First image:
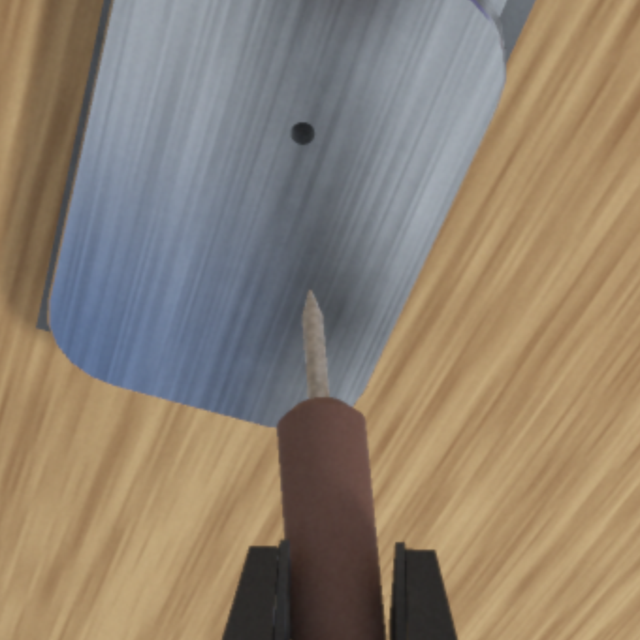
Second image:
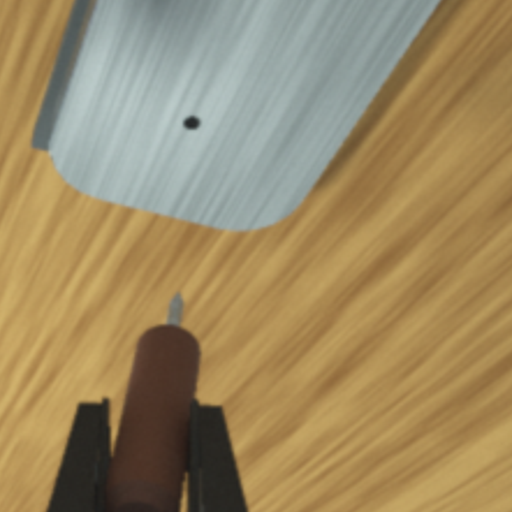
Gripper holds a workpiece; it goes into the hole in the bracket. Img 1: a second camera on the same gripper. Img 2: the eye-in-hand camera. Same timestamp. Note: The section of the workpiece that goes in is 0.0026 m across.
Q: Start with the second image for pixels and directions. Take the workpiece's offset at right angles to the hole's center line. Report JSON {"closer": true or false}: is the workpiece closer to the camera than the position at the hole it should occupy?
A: {"closer": false}

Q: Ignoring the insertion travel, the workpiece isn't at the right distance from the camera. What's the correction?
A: Bring it closer to the camera.

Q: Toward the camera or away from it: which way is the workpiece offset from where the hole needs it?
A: Away

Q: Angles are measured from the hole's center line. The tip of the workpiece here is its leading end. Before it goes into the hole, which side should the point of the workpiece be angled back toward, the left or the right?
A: It should be angled back toward the left.

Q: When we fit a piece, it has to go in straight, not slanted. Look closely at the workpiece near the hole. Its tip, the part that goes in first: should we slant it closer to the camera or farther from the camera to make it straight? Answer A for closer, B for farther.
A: A

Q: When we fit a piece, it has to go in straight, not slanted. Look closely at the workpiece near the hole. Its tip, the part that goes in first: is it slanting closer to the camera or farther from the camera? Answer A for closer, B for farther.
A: B

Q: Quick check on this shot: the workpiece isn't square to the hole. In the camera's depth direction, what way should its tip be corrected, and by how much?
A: Toward the camera, 21°

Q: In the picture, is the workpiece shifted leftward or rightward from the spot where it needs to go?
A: It's shifted leftward.

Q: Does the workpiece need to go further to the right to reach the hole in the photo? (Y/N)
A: Y

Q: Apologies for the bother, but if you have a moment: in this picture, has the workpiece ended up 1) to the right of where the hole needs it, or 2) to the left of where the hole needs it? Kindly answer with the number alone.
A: 2
